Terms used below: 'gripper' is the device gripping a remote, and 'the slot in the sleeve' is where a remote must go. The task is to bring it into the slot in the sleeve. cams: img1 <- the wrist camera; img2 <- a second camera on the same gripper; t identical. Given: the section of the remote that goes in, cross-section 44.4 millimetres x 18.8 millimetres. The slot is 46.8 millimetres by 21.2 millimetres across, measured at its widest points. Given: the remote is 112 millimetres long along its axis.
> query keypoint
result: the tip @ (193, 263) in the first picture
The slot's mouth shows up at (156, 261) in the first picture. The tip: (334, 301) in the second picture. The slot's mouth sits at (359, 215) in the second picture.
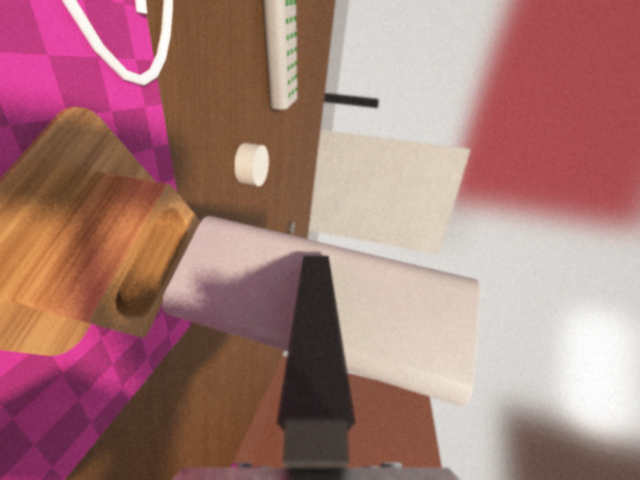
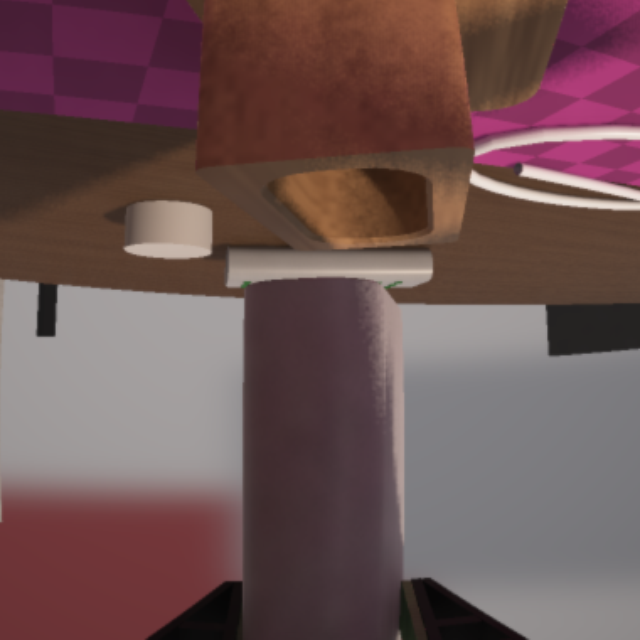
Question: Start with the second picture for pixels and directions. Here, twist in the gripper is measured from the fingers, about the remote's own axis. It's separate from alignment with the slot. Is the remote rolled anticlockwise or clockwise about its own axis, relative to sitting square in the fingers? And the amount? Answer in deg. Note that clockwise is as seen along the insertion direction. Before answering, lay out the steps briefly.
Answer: Across its tip, its midline runs from (277, 303) to (393, 298)
Square in the fingers, that would run from (274, 301) to (393, 300)
So it's rolled about 14° anticlockwise
Answer: anticlockwise, 14°
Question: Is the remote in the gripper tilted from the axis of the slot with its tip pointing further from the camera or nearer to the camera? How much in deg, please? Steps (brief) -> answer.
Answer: Tip at (334, 301)
50 mm back along its center line: (334, 606)
If it were straight, that would be at (335, 601)
The difference has a component of 5.6 px nearer to the camera
At about 2.33 px/mm, that's 5.6 / 2.33 = 2.4 mm
Its rear end leans asin(2.4 / 50) = 3° that way, so its tip points further from the camera
Answer: further, 3°
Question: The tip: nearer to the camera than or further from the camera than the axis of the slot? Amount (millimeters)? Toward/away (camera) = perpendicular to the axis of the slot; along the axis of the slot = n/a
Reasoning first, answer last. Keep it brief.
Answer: The second picture: tip at (334, 301), slot at (359, 215)
The first picture: tip at (193, 263), slot at (156, 261)
Let g be the gap along the axis, d the offset away from the second picture's camera, and s the offset to the right in the second picture
s ≈ -4.3 mm
In the second picture it looks 13.5 mm out along the axis: 0.97 g + 0.23 d + 0.01 s = 13.5
In the first picture it looks -2.4 mm across the axis (down is positive): -0.92 d - 0.39 s = -2.4
Solving: g = 12.9 mm, d = 4.4 mm
Answer: further, 4.4 mm
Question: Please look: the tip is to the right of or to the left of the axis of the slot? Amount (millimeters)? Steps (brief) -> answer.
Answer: Tip at (334, 301), slot at (359, 215)
Gap along the axis ≈ 12.8 mm
Pushed straight in, it lands at (332, 222)
Its miss has a component of 27.2 px to the left
Scale that way ≈ 6.28 px/mm
Offset = 27.2 / 6.28 = 4.3 mm
Answer: left, 4.3 mm
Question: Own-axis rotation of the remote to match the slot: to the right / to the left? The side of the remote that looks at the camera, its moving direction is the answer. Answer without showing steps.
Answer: right
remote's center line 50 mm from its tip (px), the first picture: (303, 294)
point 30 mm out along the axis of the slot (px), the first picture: (222, 276)
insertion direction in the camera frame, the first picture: [-0.97, -0.19, 0.16]
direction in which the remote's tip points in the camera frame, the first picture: [-0.96, -0.23, 0.18]
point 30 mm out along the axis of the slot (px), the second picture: (364, 410)
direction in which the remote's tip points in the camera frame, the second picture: [0.00, -0.95, 0.32]
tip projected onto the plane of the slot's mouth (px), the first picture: (166, 258)
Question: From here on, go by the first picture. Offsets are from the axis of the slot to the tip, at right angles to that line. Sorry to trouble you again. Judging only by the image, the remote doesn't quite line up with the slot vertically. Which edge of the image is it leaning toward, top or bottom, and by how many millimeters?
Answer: Top, 2.3 mm
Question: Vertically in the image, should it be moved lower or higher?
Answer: Lower
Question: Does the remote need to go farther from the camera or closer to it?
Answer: Closer to the camera, by 5.7 mm.
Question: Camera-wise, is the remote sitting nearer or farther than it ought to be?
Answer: farther
